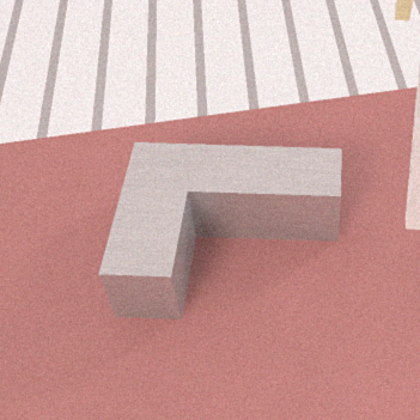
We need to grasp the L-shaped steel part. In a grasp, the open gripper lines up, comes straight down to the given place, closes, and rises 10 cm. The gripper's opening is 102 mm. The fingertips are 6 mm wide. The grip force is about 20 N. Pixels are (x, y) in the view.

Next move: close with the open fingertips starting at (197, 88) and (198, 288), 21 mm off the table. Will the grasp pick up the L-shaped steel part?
Yes
